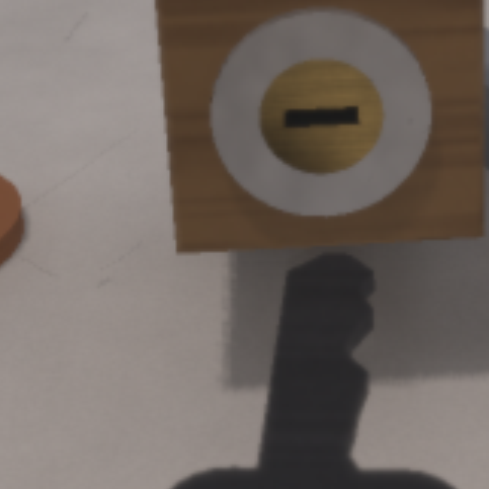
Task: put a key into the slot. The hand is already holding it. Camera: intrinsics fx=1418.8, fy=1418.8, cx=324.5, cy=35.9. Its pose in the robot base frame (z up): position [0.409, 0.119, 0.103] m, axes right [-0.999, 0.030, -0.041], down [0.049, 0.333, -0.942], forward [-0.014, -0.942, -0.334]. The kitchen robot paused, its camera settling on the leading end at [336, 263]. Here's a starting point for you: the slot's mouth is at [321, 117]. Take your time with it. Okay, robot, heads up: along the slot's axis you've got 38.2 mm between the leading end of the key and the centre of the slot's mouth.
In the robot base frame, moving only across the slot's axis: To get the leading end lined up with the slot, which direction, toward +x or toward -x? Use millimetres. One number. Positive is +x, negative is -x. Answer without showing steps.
0

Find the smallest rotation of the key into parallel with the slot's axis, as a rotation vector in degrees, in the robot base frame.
[0, 0, 5]

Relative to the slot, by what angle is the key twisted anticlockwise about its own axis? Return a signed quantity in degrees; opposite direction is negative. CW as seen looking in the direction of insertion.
-1

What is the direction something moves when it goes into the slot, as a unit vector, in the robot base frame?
[0.01, -1.00, 0.00]

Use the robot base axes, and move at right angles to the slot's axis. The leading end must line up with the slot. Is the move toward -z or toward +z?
-z

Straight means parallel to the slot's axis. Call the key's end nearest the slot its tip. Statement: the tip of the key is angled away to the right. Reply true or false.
true

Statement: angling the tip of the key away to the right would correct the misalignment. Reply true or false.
false
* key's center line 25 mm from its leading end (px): [321, 437]
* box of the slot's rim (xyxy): [283, 106, 359, 128]
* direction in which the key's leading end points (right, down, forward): [0.05, -0.34, 0.94]
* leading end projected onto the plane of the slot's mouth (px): [321, 99]
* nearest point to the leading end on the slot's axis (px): [336, 284]
